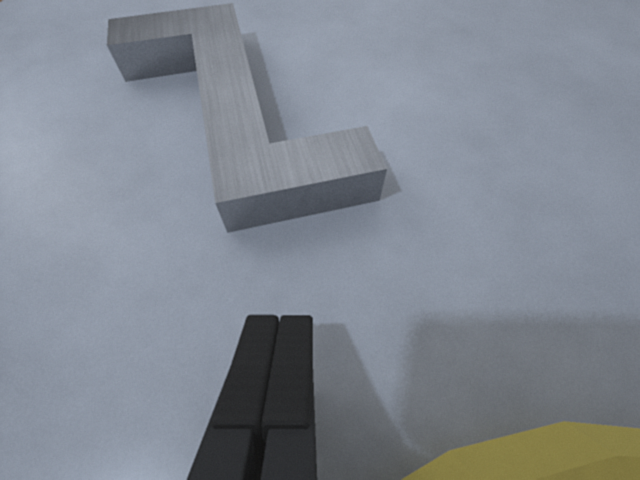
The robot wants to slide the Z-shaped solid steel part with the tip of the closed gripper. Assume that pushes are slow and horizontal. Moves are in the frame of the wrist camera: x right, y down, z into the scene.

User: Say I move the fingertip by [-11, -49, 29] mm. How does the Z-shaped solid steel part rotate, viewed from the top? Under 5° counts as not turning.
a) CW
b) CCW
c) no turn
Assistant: c

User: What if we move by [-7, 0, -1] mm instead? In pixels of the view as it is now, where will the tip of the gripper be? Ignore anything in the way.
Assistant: [255, 343]

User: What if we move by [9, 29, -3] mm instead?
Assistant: [317, 459]

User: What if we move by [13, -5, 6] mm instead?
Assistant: [330, 319]

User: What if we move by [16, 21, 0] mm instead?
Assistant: [340, 423]
